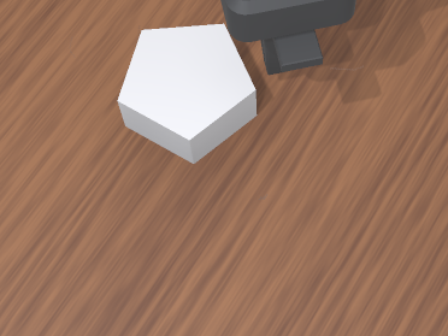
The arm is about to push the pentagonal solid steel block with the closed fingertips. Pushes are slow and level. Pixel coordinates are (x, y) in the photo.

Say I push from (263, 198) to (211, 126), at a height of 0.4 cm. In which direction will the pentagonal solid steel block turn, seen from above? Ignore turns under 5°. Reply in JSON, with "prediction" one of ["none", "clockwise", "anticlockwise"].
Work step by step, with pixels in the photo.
In the photo, it goes mostly up.
The center of mass is at (188, 89). Projected to the push's height, it's at (189, 98).
The push's line passes through the center of mass.
Pushing up, through the center of mass, slides it with almost no turn.
Answer: {"prediction": "none"}
